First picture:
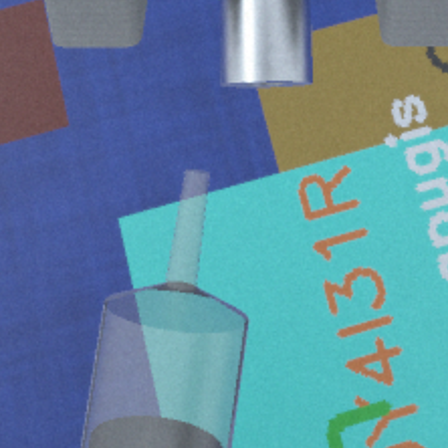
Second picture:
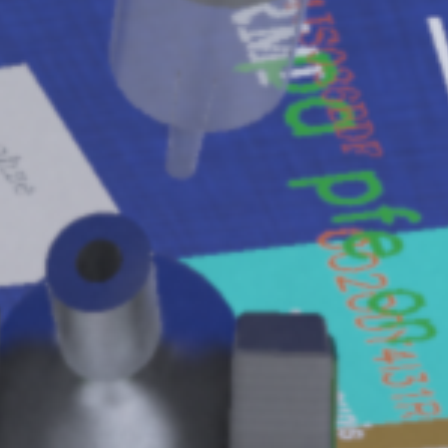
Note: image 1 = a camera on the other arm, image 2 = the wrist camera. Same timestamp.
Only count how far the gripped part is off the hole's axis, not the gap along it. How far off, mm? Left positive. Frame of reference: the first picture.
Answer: 9 mm
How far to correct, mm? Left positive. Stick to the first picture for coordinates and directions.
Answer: -9 mm
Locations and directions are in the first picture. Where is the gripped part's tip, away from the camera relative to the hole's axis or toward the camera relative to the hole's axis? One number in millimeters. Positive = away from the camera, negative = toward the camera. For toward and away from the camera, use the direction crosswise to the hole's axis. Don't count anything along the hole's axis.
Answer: 5
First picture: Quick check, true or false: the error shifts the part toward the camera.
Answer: False
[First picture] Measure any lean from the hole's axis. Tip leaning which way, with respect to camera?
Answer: Toward the camera.
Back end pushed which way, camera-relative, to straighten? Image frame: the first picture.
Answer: Toward the camera.
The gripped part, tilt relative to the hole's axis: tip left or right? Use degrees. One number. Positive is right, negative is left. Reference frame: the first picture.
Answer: 9
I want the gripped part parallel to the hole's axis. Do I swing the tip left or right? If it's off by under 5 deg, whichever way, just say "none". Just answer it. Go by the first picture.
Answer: Left
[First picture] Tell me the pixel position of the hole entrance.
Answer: (266, 84)
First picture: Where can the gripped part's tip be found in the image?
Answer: (197, 171)
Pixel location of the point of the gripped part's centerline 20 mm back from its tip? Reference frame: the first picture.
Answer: (173, 332)
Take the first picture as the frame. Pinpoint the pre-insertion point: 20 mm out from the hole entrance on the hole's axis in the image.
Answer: (269, 250)
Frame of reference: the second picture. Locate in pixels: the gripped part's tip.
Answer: (180, 166)
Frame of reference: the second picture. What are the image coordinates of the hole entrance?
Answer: (98, 260)
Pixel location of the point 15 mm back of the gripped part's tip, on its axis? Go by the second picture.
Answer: (197, 72)
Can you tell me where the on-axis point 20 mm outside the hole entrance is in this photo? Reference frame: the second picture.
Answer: (82, 154)
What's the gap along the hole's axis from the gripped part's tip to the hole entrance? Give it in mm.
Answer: 11 mm
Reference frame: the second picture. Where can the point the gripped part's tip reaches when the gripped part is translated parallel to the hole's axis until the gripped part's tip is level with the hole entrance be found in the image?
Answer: (184, 220)
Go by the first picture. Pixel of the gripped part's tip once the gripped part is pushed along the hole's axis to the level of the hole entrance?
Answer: (197, 88)
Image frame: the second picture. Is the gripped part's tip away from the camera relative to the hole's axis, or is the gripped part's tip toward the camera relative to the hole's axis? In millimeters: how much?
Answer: 3 mm away
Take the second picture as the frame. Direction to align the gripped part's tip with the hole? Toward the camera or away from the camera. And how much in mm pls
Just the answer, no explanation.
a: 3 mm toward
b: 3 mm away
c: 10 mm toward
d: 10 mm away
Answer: a
